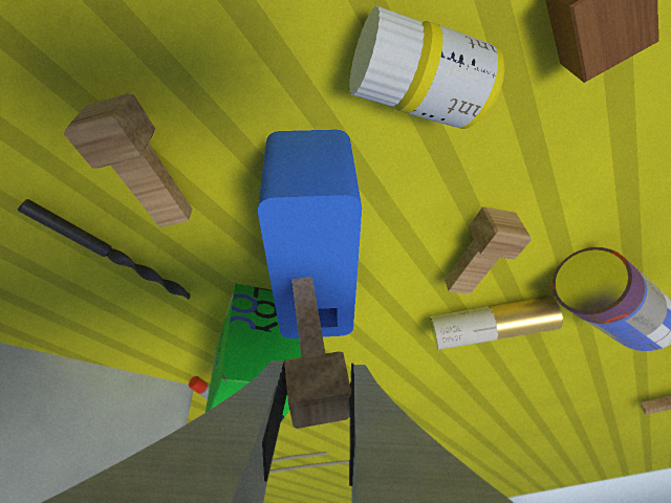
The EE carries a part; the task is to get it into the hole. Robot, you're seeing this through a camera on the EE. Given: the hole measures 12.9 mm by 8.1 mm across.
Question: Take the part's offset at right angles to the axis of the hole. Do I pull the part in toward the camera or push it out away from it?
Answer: Push it out away from the camera, 19.6 mm.
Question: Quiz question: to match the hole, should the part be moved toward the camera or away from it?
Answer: Away from it
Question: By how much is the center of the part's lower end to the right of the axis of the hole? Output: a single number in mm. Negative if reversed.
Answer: -8.5
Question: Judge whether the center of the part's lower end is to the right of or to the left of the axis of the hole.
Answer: left
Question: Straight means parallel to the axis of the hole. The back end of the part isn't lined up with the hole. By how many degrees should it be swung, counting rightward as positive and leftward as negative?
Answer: -6°
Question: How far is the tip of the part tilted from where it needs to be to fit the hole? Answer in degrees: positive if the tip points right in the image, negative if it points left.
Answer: -6°
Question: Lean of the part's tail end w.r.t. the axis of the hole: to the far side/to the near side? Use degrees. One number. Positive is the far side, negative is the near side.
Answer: 0
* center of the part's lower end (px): (302, 288)
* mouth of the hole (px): (327, 318)
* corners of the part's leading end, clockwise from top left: (291, 279), (312, 276), (313, 297), (294, 300)
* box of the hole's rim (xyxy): [316, 307, 337, 327]
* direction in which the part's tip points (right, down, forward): [-0.17, -0.71, 0.68]
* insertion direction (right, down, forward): [-0.06, -0.72, 0.69]
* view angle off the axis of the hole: 56°
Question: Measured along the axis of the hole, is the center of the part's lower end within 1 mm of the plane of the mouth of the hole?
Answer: yes
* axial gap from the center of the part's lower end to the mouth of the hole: 0.5 mm
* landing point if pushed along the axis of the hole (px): (302, 287)
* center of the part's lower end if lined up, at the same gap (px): (327, 319)
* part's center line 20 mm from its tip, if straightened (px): (303, 339)
